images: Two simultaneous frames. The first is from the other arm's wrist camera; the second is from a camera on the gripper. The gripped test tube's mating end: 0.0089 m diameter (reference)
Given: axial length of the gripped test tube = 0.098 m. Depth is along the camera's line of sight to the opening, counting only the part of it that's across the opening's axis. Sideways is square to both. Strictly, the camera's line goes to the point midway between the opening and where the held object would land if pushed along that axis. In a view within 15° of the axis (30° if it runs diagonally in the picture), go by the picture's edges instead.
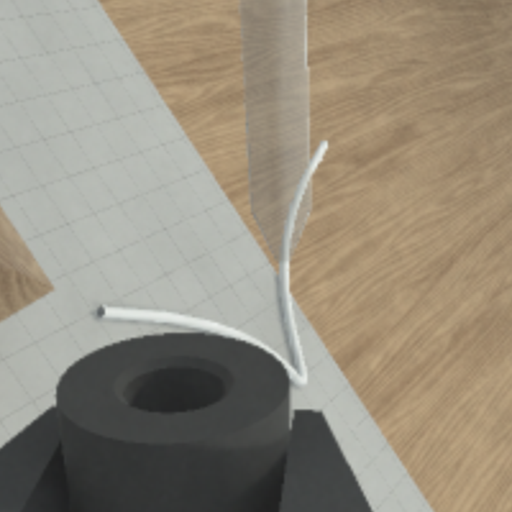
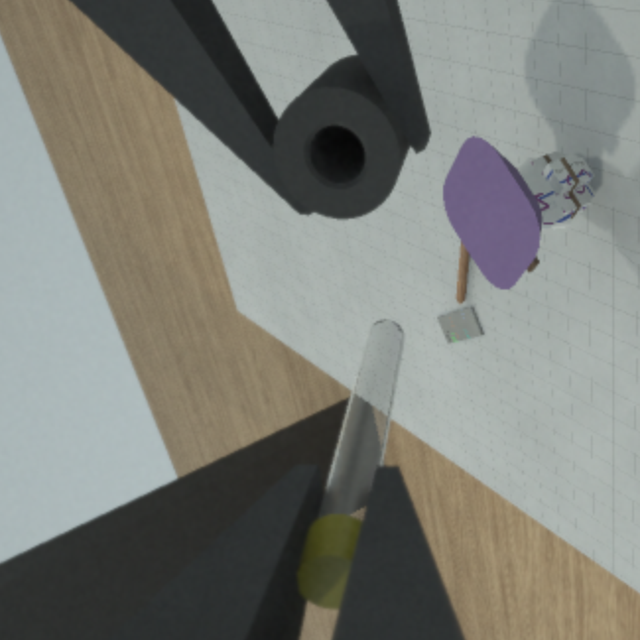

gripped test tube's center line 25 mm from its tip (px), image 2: [379, 368]
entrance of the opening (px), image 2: [336, 155]
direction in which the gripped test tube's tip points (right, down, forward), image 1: [0.00, 0.86, 0.51]
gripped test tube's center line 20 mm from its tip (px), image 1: [277, 126]
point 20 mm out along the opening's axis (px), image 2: [320, 180]
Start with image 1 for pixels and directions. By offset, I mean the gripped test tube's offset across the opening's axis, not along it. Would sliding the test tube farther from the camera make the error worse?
Yes
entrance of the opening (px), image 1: [174, 383]
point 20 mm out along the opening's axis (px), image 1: [162, 225]
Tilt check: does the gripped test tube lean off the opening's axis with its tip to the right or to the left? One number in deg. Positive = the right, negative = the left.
1
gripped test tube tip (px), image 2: [389, 323]
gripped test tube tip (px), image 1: [283, 259]
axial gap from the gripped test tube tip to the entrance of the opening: 0.2 mm
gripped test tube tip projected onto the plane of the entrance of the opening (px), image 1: [283, 261]
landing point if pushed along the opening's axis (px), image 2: [389, 323]
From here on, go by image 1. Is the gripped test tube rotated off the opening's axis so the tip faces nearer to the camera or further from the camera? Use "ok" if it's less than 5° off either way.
ok
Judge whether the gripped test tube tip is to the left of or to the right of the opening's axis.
right
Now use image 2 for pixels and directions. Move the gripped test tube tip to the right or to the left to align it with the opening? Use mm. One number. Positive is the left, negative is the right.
25.3
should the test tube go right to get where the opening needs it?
no
